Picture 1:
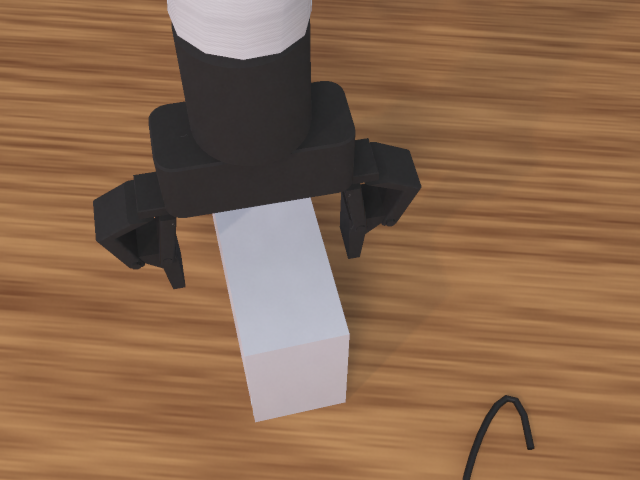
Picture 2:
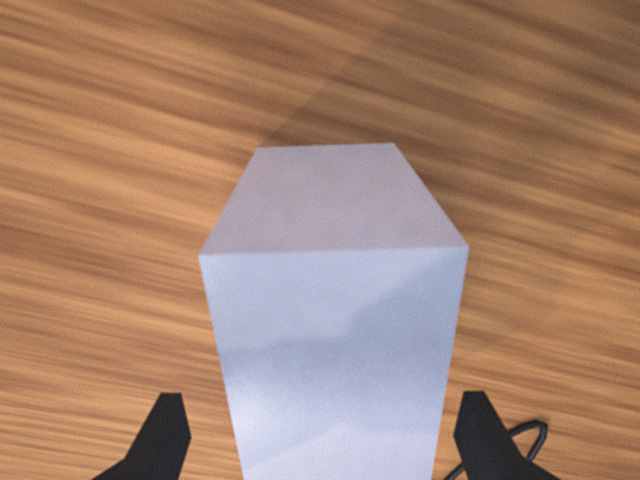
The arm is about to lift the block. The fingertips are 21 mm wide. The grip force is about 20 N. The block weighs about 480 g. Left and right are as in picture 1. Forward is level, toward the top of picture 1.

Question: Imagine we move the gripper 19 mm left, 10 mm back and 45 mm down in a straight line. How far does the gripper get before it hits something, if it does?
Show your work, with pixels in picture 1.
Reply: Path of the gripper's tip: [264, 256] to [234, 315]
Height above the table: 59 mm to 14 mm
After 31 mm, a finger hits the block at [325, 250].
Answer: About 31 mm
